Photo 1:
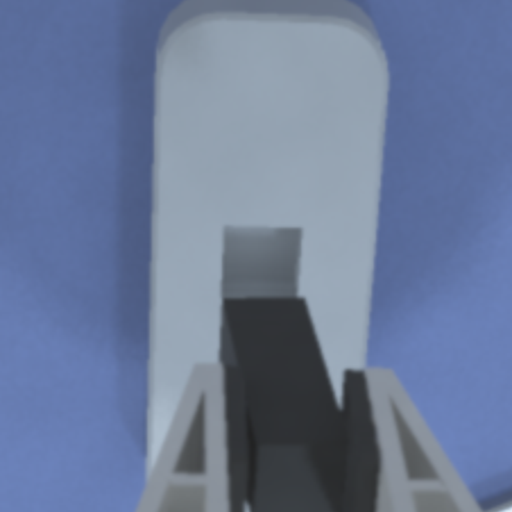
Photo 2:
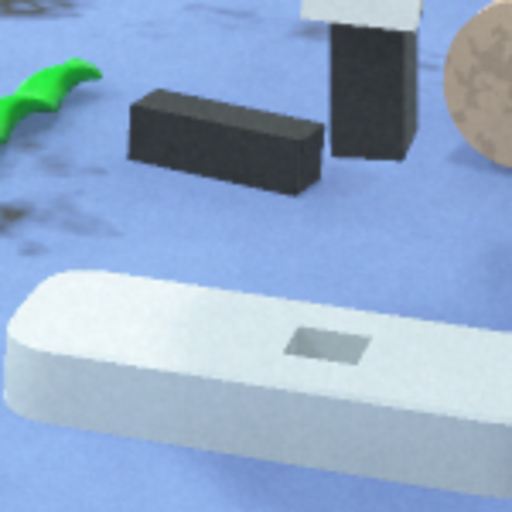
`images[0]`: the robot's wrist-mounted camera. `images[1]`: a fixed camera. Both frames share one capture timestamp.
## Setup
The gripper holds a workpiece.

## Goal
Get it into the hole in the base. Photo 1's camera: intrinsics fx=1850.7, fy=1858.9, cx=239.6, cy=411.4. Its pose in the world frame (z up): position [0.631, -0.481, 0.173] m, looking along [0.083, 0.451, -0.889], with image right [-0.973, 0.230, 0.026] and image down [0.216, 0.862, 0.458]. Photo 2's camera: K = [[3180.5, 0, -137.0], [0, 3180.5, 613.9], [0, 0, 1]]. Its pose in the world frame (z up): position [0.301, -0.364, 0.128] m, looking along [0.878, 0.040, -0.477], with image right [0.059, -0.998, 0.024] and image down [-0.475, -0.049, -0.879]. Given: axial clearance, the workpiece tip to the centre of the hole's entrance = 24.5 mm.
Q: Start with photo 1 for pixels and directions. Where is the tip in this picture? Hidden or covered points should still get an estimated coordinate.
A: (260, 332)
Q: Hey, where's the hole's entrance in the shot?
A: (261, 263)
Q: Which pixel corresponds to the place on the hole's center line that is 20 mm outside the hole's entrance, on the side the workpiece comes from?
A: (268, 339)
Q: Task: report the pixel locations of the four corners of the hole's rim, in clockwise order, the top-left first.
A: (223, 225), (302, 228), (297, 300), (220, 298)
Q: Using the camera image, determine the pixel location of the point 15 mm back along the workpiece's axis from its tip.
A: (282, 413)
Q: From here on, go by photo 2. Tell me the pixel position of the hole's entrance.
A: (327, 345)
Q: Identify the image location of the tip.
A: (374, 145)
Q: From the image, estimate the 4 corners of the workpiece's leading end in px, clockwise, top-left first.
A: (345, 127), (418, 131), (404, 162), (330, 158)
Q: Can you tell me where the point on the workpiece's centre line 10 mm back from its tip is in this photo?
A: (374, 61)
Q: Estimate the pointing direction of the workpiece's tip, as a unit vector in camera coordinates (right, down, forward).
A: [0.09, 0.84, 0.53]
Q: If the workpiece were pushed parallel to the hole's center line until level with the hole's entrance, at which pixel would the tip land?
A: (353, 345)
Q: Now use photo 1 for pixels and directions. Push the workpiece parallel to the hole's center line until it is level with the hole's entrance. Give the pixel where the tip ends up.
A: (252, 239)
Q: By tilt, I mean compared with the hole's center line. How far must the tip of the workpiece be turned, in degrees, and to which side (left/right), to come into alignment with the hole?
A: 5 degrees, right
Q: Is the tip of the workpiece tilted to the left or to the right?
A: The tip is tilted to the left.
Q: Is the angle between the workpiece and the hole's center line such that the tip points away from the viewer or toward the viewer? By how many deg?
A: 6 deg toward
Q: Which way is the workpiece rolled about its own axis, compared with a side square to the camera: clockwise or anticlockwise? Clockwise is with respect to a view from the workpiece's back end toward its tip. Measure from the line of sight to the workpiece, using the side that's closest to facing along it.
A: Clockwise
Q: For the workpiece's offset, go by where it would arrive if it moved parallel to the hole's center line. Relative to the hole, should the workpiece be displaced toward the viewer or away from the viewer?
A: Away from the viewer
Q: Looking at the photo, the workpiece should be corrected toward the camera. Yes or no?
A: No
